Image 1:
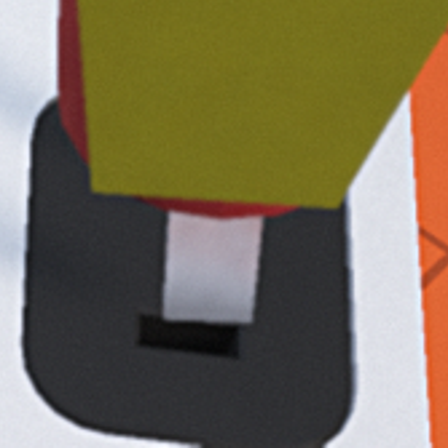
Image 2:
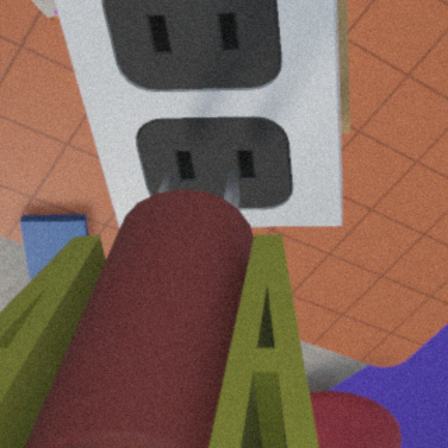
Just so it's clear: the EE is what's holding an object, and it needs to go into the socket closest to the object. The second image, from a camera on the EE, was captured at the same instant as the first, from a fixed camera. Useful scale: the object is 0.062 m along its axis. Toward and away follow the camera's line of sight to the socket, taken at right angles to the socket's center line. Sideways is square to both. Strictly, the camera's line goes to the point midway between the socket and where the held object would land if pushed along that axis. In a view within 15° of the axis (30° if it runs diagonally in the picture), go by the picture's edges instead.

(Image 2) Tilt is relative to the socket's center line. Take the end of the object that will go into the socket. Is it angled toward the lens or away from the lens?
Away from the lens
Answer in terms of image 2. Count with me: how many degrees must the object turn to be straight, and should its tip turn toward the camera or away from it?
10 degrees, toward the camera.
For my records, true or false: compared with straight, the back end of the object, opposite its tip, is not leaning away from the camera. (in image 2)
True
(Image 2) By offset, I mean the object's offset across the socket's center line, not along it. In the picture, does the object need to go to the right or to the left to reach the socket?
It needs to go to the right.
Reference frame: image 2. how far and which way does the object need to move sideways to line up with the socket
1.6 mm right
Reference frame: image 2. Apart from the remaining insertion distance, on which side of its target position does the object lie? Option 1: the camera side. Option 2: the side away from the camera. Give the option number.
2
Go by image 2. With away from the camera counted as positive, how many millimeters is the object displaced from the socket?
0.7 mm
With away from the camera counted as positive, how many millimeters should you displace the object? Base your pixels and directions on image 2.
-0.7 mm
